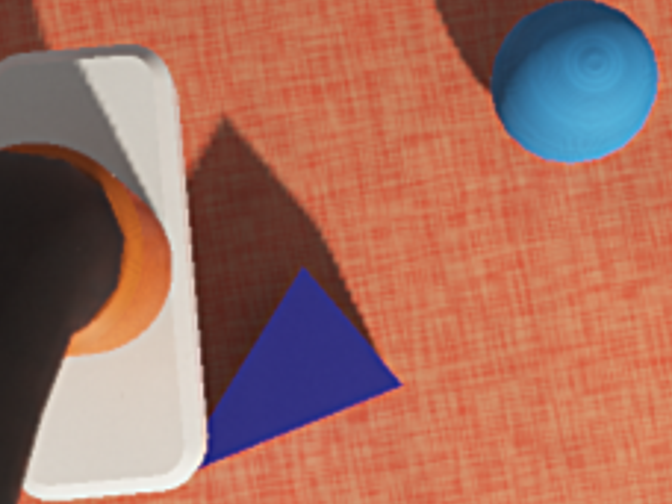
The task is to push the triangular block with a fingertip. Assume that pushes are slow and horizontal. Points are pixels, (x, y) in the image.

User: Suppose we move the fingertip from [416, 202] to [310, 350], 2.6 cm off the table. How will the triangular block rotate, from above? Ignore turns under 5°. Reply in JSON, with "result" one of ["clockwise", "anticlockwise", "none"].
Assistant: {"result": "none"}
